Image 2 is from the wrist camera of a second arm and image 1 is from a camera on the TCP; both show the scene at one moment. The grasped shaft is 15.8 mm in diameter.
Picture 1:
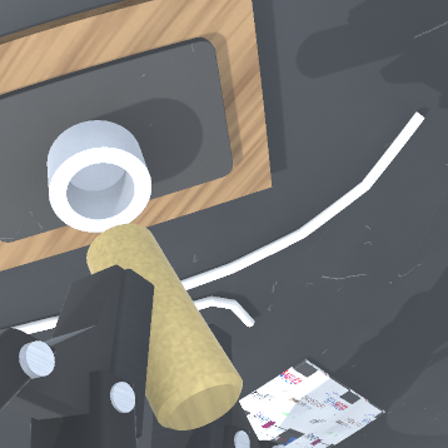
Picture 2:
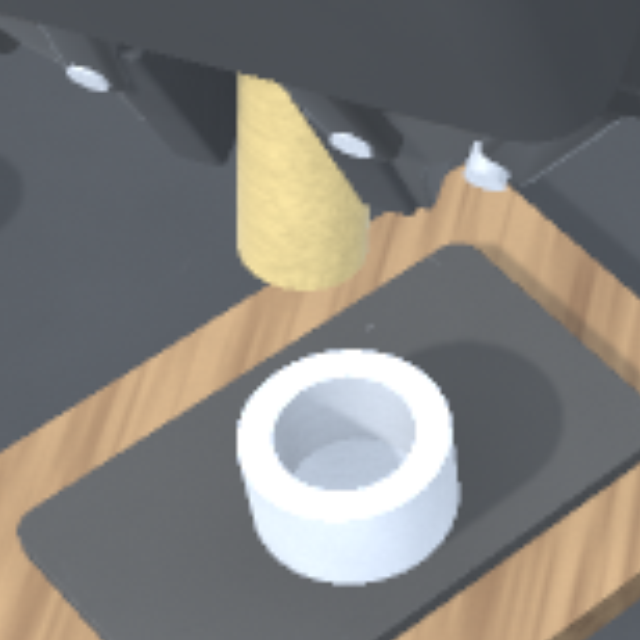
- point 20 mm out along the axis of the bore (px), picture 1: [111, 240]
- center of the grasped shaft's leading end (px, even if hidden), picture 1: [119, 248]
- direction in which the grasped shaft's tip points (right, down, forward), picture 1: [-0.45, -0.49, 0.75]
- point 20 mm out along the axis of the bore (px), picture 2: [326, 337]
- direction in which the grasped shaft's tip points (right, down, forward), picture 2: [-0.16, 0.61, 0.77]
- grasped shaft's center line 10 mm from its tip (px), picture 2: [304, 192]

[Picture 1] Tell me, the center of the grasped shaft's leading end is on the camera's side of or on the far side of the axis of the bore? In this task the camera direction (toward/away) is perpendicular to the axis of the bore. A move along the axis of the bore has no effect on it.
camera's side

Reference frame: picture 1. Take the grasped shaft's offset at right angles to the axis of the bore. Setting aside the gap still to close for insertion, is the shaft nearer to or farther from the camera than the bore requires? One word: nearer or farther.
nearer
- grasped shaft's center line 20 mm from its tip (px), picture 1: [152, 313]
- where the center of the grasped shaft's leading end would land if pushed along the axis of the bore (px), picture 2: [330, 400]
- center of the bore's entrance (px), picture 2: [344, 433]

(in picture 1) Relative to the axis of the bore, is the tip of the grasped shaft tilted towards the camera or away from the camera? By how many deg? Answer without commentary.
1 deg towards
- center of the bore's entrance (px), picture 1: [100, 192]
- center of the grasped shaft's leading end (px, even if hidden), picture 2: [302, 252]
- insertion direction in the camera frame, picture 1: [-0.30, -0.51, 0.80]

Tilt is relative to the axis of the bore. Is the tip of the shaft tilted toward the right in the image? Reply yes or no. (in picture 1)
no

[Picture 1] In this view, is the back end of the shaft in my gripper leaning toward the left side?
No
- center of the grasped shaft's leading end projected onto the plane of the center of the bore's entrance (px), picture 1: [102, 173]
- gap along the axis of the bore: 29.6 mm

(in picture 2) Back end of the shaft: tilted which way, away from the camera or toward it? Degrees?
Away from the camera, 3°

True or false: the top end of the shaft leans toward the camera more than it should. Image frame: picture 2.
False

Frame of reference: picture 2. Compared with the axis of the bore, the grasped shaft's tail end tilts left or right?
right

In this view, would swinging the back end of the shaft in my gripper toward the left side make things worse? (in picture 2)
No
